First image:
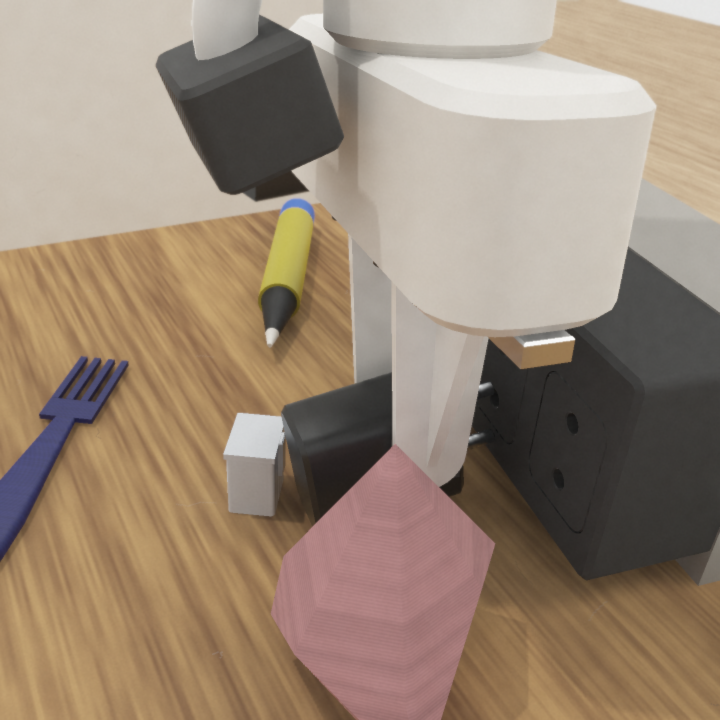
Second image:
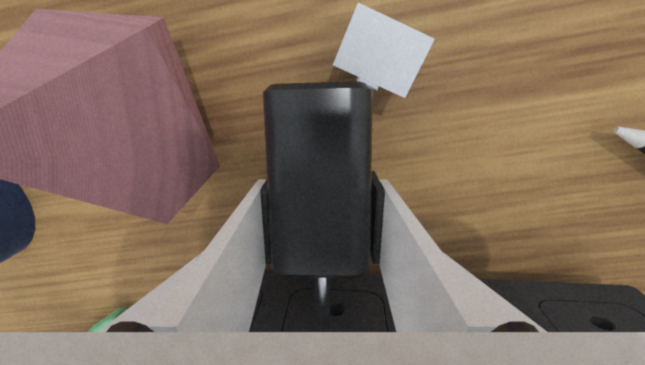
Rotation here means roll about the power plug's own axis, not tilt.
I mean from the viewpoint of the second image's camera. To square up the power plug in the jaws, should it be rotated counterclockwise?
yes
